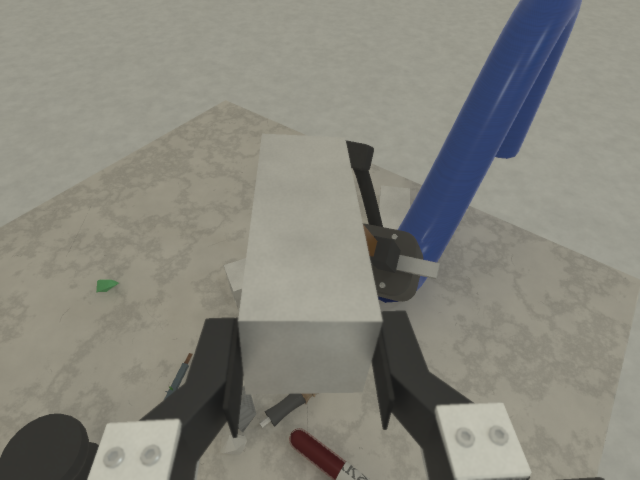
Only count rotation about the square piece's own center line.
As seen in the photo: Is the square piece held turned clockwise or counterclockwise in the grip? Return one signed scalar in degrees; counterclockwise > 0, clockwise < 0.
-4.0
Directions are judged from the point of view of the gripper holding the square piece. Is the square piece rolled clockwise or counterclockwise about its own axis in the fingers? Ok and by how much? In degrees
4.0 degrees clockwise
